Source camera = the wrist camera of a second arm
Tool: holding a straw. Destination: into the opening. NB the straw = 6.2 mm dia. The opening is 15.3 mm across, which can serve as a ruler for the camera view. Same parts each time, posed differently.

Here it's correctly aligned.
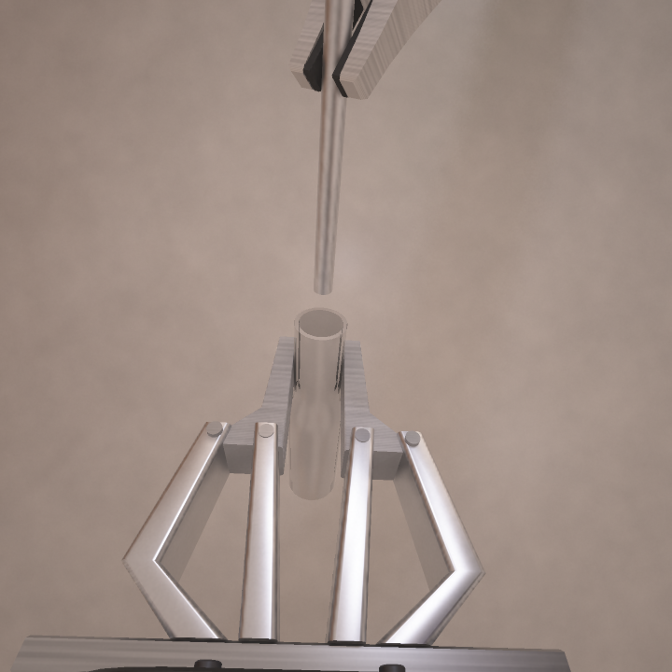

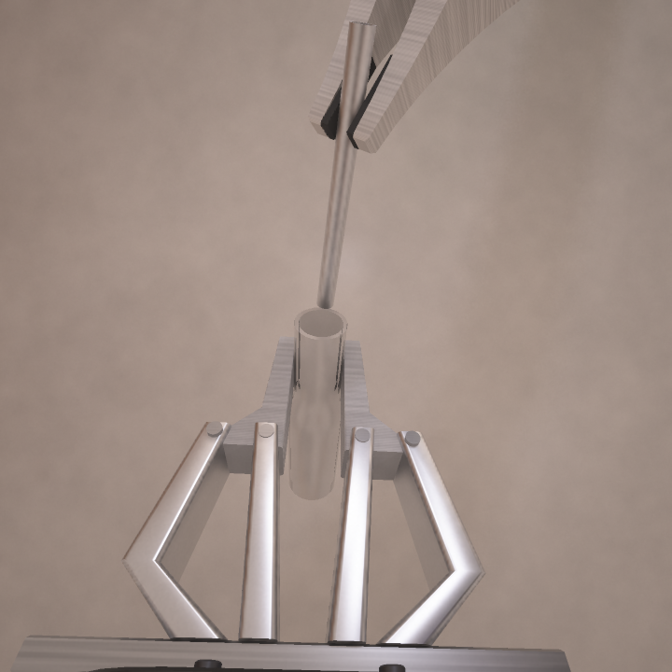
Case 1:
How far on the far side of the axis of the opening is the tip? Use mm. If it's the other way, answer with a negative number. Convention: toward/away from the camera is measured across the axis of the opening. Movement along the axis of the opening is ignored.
9
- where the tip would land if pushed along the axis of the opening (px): (324, 307)

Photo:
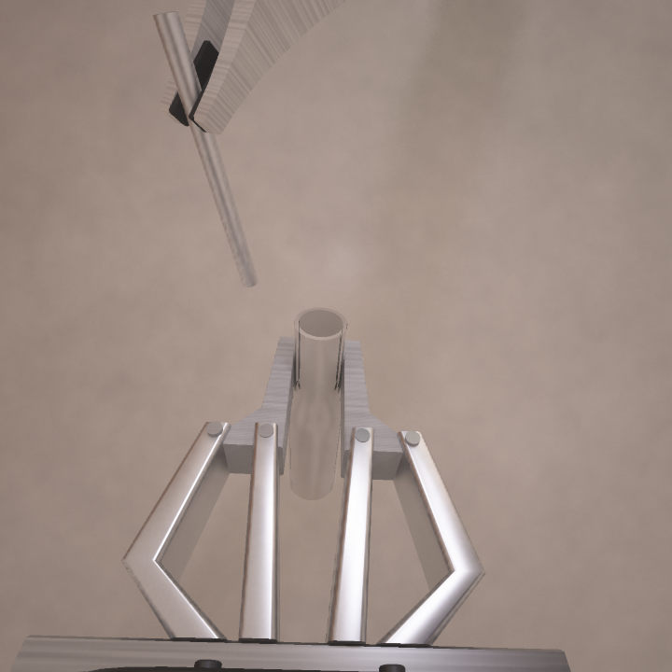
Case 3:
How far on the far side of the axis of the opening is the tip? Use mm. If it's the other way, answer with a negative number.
24
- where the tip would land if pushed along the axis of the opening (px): (250, 285)

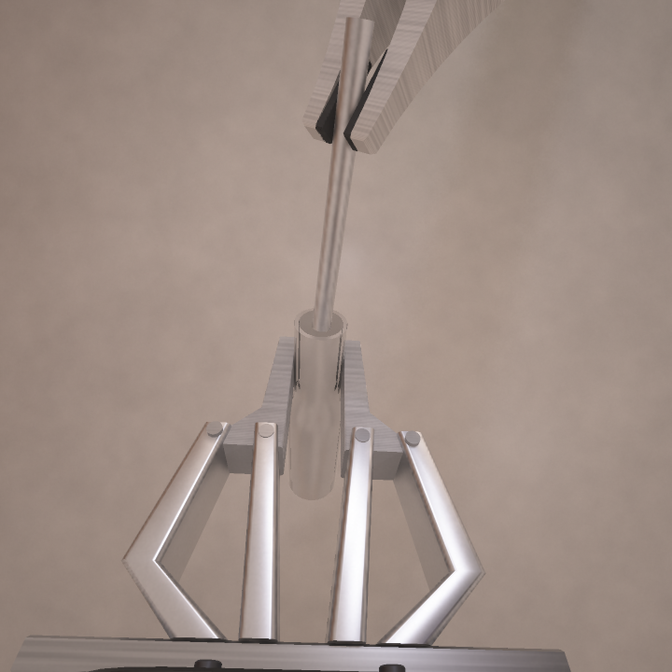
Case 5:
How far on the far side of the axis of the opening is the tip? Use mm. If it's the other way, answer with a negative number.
-5
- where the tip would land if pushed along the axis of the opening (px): (321, 332)

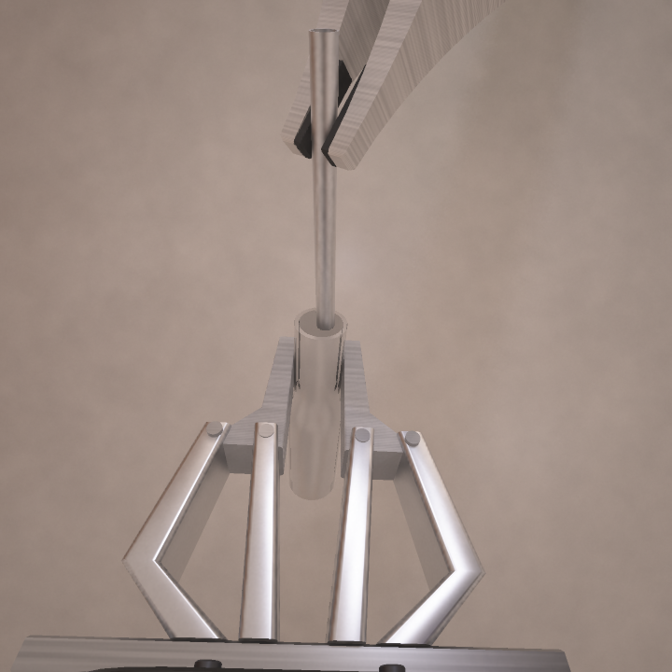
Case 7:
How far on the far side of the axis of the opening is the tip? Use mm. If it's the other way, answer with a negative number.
-1
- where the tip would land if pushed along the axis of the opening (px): (325, 325)

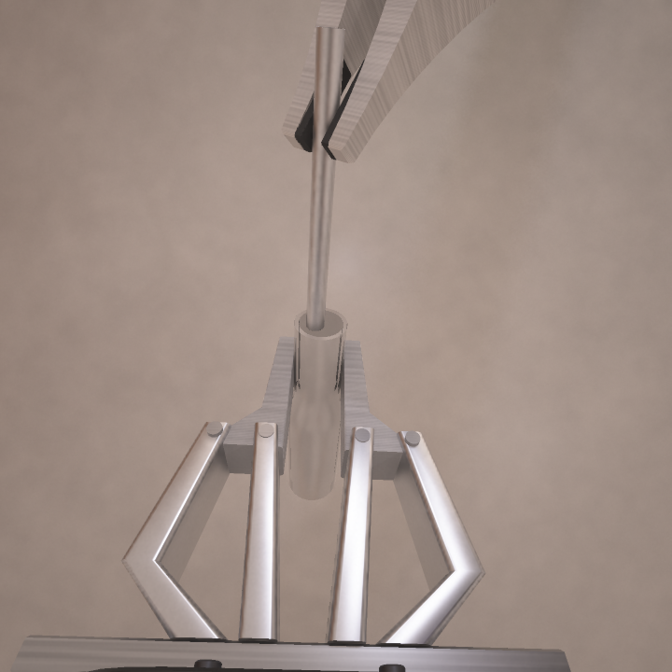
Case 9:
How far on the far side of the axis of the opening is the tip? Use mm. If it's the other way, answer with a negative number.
-2
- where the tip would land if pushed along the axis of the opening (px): (315, 326)
